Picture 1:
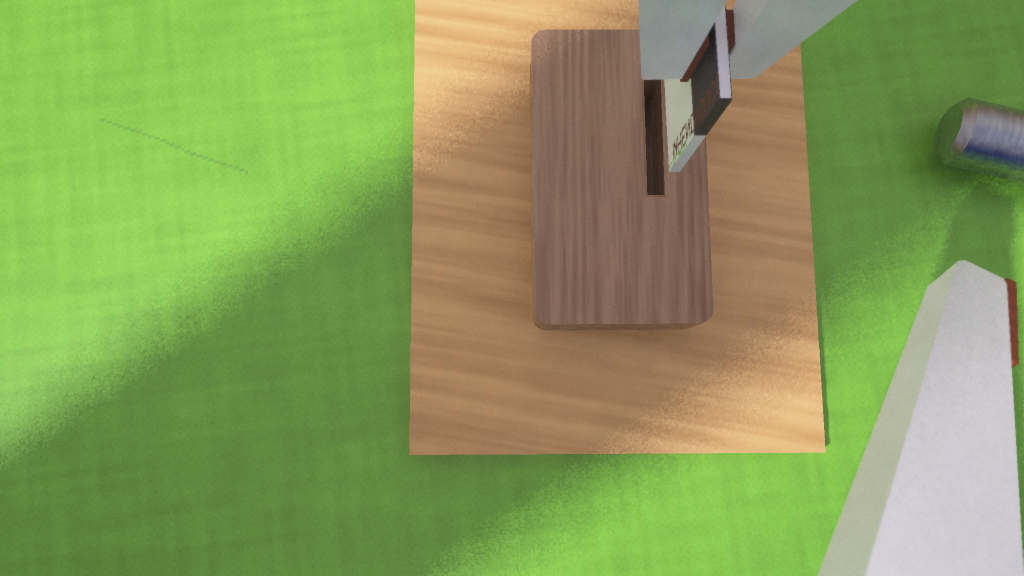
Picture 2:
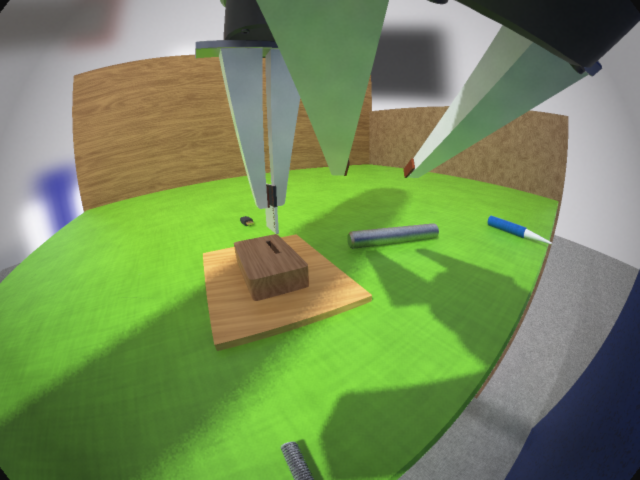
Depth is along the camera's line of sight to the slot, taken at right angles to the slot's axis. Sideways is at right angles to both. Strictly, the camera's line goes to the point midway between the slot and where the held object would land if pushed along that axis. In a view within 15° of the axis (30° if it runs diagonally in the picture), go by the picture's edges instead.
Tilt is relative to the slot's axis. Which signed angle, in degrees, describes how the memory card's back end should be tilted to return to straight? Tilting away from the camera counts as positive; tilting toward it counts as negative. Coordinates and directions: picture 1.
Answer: -4°
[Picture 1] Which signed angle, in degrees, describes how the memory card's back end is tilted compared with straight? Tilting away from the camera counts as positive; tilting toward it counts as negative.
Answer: +4°
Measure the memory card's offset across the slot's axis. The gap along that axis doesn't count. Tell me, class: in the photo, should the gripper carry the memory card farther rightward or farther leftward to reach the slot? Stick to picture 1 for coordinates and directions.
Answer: It should carry it farther leftward.
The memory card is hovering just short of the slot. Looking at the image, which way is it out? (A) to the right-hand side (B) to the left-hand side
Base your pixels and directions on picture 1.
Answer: A
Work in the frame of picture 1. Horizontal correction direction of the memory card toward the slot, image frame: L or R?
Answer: L
